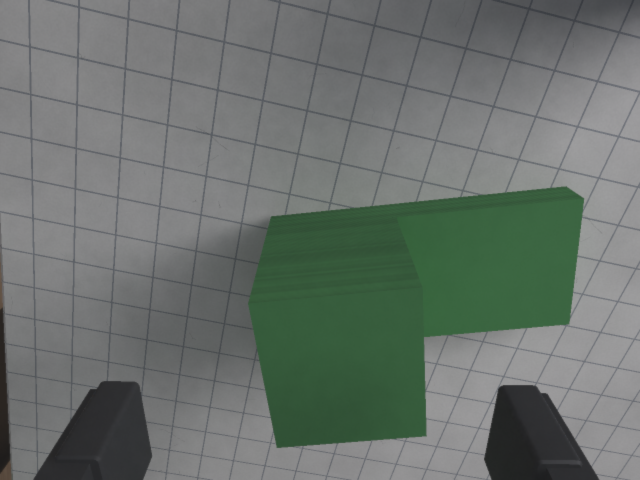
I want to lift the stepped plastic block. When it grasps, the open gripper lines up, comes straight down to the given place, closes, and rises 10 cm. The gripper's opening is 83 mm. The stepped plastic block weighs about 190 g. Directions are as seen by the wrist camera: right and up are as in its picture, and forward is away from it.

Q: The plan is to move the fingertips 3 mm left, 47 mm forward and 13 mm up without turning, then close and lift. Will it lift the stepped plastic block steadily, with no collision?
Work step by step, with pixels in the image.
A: Open fingertips: (186, 330) and (431, 333)
Their height above the table: 42 mm
Way in: clear.
The fingers overlap it by 24 mm from their tips.
Width at the pads: 48 mm
Once gripped, the pads press on it head-on.
Weight: about 190 g
Center of mass: (376, 301), 14 mm horizontally from the middle of where it's gripped
The pads can hold that.
Answer: Yes.
